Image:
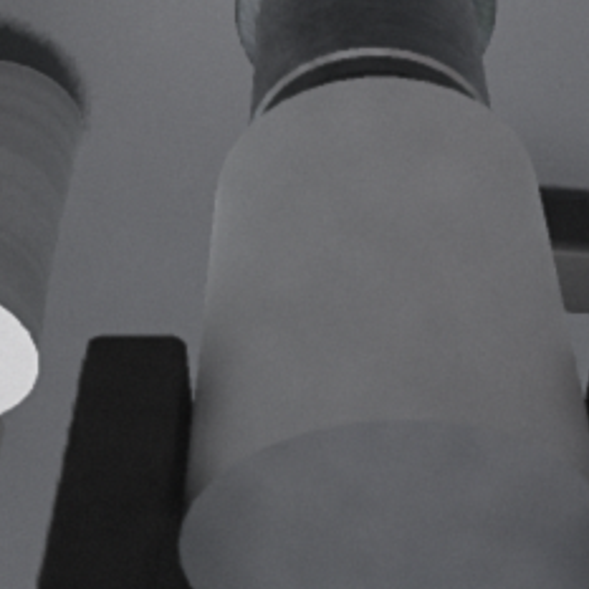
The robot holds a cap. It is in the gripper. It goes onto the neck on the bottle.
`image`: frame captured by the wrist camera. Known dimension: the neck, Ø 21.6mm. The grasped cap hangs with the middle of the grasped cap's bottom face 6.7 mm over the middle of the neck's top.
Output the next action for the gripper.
It's lined up and straight, so guide it straight on.
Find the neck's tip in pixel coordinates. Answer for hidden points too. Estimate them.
(371, 151)
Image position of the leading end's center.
(376, 203)
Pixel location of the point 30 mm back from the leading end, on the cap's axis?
(393, 529)
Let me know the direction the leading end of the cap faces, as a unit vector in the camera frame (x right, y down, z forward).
[0.00, -0.61, 0.79]
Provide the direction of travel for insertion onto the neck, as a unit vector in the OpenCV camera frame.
[0.00, -0.61, 0.79]
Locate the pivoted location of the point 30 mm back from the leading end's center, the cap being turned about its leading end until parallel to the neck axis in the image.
(391, 531)
